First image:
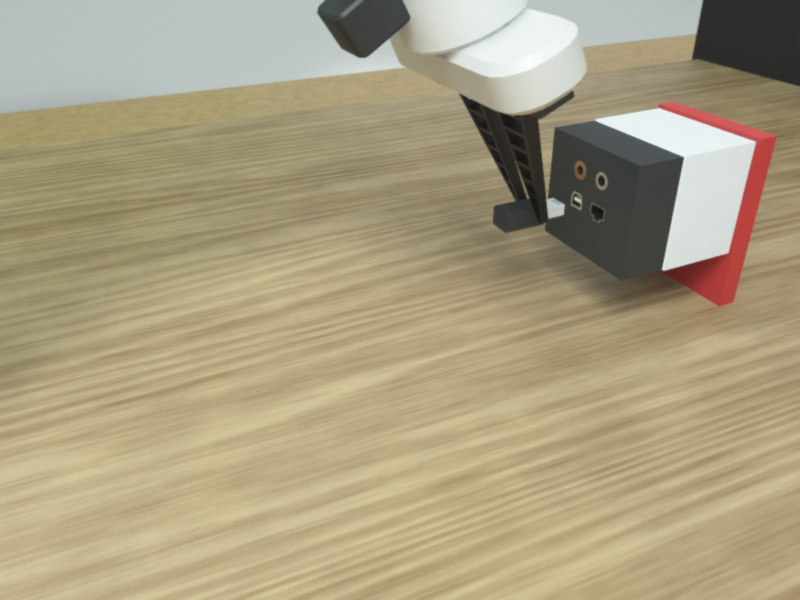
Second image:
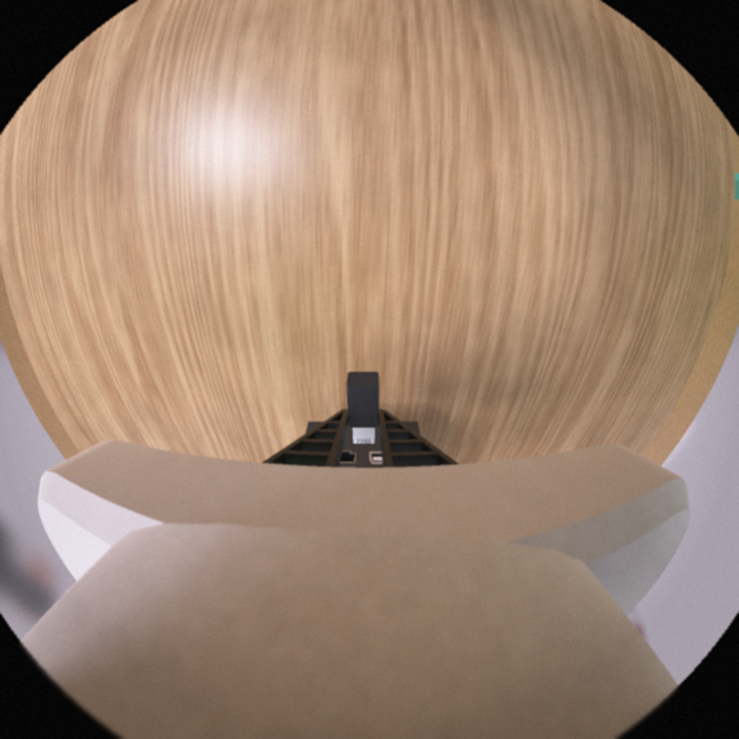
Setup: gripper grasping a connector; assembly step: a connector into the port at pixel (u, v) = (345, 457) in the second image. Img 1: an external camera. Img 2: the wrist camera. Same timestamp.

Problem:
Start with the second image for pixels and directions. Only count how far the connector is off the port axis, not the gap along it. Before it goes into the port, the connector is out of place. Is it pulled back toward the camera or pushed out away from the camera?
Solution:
Pulled back

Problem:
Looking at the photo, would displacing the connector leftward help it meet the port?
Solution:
Yes
